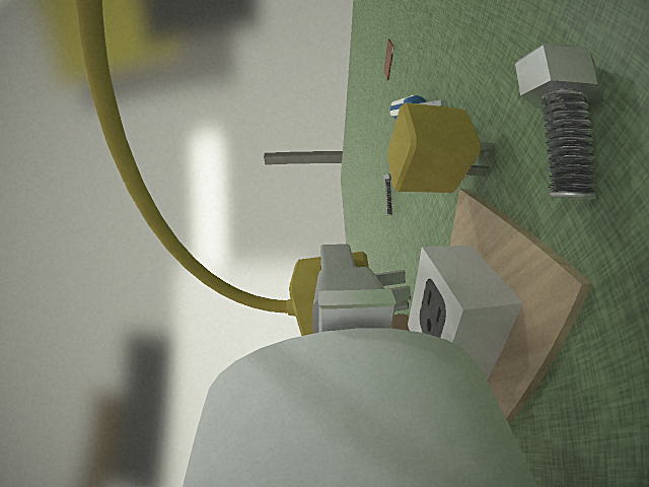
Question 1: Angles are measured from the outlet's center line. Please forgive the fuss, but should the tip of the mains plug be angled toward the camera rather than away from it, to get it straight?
No

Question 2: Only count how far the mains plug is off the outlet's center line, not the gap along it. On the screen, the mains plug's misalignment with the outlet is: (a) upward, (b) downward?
(a) upward

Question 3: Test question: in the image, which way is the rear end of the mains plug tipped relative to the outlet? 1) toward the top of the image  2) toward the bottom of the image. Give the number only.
2

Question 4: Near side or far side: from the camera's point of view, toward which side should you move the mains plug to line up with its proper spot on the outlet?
Far side

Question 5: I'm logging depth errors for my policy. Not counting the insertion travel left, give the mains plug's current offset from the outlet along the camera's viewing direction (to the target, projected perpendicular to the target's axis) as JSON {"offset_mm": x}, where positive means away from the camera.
{"offset_mm": -3}
